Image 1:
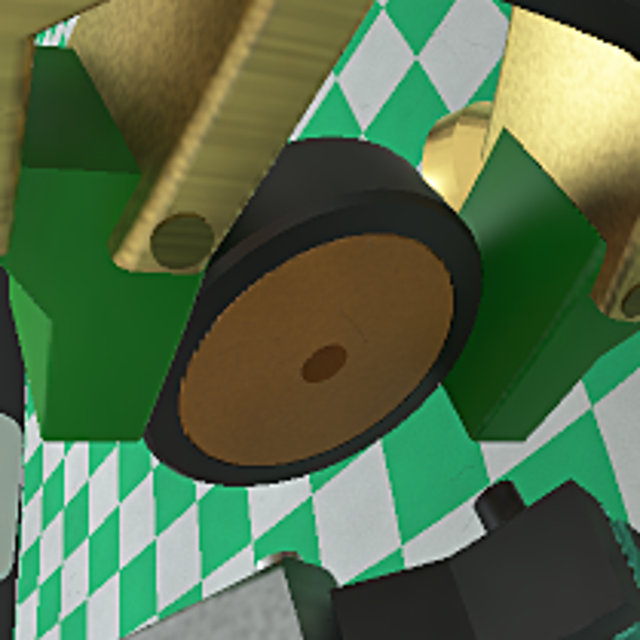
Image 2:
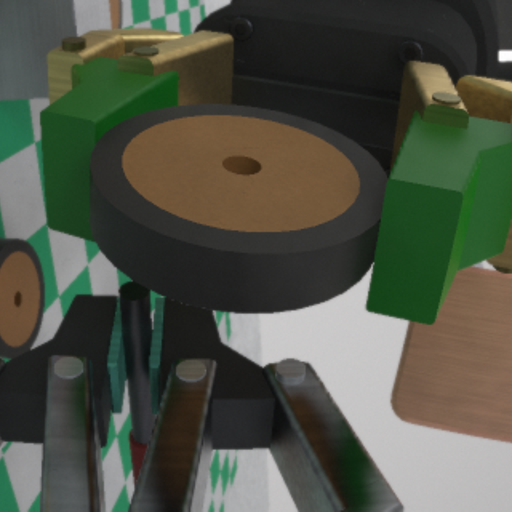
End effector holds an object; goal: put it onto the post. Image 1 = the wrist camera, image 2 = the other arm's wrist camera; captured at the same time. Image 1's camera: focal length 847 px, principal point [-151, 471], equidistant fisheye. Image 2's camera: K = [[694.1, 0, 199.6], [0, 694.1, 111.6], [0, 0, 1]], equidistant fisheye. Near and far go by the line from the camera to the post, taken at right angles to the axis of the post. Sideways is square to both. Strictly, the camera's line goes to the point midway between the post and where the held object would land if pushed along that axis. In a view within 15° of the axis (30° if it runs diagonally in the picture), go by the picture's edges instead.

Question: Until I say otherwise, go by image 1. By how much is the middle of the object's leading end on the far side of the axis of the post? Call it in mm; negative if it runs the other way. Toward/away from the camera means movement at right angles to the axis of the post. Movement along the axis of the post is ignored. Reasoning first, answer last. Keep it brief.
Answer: Image 1: leading end at [324, 364], post at [494, 496]
Image 2: leading end at [234, 223], post at [134, 290]
Let g be the gap along the axis, d the offset away from image 1's camera, and s the offset to the right in image 1
s ≈ -8.7 mm
In image 1 it looks 20.4 mm out along the axis: 0.9 g - 0.44 d - 0.02 s = 20.4
In image 2 it looks 14.9 mm across the axis (right is positive): -0.98 d - 0.19 s = 14.9
Solving: g = 15.9 mm, d = -13.5 mm
Answer: -13.5
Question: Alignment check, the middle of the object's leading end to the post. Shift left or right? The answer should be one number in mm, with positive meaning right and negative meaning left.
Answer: +8.7
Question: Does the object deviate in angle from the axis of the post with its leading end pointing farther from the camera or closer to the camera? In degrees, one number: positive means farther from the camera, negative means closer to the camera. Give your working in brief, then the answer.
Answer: Leading end at [324, 364]
10 mm back along its center line: [283, 299]
If it were straight, that would be at [287, 302]
The difference has a component of 5.4 px closer to the camera
At about 6.41 px/mm, that's 5.4 / 6.41 = 0.8 mm
Its back end leans asin(0.8 / 10) = 5° that way, so its leading end points farther from the camera
Answer: +5
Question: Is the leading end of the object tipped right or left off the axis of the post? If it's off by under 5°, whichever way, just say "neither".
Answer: neither
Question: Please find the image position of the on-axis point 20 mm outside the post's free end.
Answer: [412, 360]
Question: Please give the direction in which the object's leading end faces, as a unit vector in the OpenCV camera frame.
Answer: [0.10, 0.77, -0.62]
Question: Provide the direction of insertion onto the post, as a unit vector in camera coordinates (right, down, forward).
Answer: [0.03, 0.75, -0.66]
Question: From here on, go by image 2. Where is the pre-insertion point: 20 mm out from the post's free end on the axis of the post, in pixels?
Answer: [127, 184]
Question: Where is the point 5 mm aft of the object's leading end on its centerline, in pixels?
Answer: [238, 193]
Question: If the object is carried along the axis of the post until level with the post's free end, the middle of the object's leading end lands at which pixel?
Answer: [231, 307]
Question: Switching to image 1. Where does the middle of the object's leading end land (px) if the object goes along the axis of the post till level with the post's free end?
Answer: [389, 484]
